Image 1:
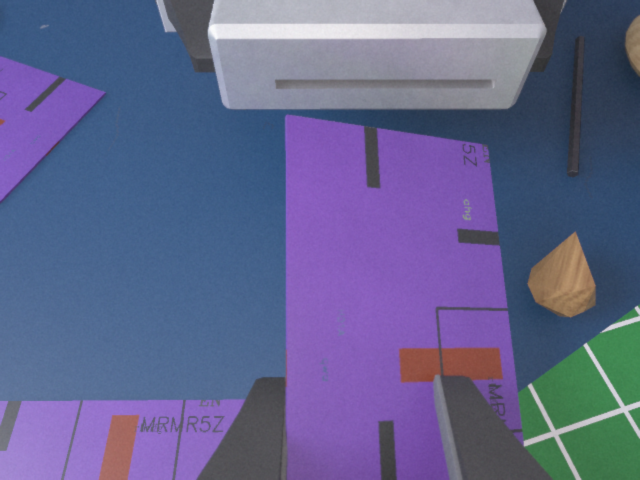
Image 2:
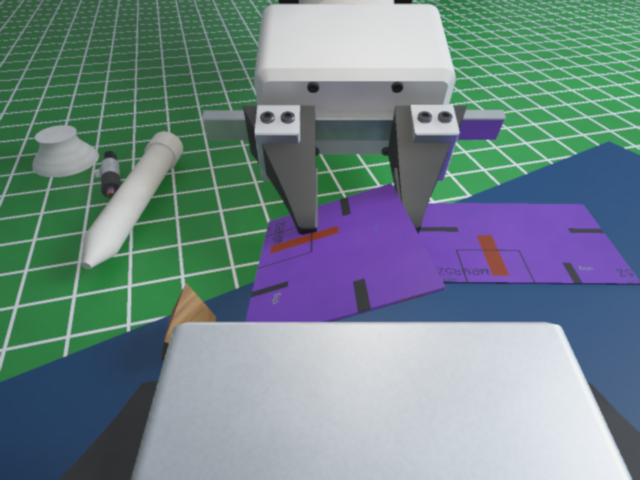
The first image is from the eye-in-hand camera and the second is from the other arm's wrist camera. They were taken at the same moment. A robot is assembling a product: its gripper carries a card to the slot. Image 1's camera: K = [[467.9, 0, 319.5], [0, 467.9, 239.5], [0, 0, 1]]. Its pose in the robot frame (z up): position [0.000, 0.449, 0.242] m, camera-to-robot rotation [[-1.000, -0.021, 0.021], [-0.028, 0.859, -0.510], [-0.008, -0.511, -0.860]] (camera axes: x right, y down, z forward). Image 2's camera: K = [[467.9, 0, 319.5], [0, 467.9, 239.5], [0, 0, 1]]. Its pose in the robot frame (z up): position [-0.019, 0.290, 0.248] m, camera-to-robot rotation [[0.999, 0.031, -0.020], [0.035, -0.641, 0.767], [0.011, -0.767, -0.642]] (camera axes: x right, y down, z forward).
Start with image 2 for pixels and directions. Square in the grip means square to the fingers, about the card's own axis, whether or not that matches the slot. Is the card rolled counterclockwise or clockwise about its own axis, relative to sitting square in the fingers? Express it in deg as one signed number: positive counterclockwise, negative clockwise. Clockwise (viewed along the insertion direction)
-18
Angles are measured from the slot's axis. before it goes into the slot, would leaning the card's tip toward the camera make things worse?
yes
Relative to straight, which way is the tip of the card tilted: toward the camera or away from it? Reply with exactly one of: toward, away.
toward
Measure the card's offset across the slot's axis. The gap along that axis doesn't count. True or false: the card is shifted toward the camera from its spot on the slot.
False
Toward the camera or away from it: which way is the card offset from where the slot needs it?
Away
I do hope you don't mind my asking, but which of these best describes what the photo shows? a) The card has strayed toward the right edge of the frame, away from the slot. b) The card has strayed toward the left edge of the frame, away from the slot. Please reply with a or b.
b
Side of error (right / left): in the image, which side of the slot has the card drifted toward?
Left
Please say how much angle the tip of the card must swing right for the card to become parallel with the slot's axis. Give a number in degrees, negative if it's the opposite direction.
-2
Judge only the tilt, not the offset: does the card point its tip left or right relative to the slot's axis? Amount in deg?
right, 2°
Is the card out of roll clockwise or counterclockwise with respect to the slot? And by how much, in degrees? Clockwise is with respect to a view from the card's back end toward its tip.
clockwise, 18°
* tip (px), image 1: (393, 131)
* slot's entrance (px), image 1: (385, 84)
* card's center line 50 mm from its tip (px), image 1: (407, 340)
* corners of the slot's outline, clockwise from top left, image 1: (274, 79), (497, 79), (493, 88), (275, 88)
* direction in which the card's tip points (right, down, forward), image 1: [-0.02, -0.97, 0.26]
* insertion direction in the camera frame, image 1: [-0.01, -0.83, 0.55]
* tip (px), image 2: (340, 318)
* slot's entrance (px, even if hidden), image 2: (348, 357)
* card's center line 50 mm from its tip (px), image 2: (332, 238)
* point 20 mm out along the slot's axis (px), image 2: (344, 290)
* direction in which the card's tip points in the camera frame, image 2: [0.01, 0.41, -0.91]
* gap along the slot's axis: 13.4 mm
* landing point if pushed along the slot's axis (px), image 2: (342, 365)
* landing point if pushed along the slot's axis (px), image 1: (388, 94)
